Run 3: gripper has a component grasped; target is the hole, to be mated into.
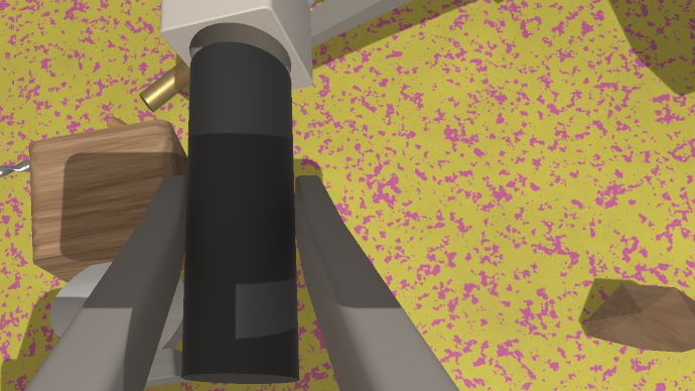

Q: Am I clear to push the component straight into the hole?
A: Yes. It's lined up and straight, so guide it straight in.
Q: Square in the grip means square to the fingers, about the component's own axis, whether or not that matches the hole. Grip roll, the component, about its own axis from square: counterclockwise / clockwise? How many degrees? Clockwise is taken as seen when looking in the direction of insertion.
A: Counterclockwise, 20.8°
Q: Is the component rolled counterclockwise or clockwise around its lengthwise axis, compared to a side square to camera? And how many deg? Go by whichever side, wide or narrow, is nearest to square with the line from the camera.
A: Counterclockwise, 20.8°
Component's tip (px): (241, 78)
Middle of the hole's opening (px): (241, 61)
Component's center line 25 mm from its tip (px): (241, 172)
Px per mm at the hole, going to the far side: 2.1
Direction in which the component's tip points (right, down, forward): [0.00, -0.95, 0.31]
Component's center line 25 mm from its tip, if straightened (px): (241, 172)
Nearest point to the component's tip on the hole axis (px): (241, 78)
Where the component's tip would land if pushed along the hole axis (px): (241, 60)
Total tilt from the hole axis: 0.0°
